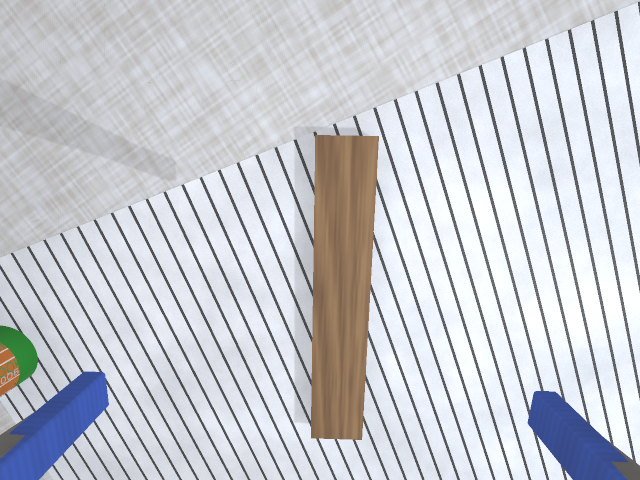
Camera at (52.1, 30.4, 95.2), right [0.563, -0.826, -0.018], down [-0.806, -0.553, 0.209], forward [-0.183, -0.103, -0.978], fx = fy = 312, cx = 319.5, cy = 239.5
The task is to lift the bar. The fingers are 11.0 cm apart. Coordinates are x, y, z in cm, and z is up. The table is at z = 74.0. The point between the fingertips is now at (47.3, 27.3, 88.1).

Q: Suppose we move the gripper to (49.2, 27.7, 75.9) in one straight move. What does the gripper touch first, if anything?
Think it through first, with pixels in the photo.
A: Path of the gripper's tip: (317, 397) to (334, 237)
Height above the table: 14.1 cm to 1.9 cm
Nothing is in the way.
Answer: Nothing

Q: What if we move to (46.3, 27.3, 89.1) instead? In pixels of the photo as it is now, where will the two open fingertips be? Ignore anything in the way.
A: (61, 446) and (528, 467)

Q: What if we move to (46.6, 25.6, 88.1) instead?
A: (155, 440) and (561, 458)

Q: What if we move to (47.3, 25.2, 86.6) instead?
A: (201, 392) and (552, 407)

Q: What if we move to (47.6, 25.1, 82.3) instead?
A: (243, 322) and (488, 332)
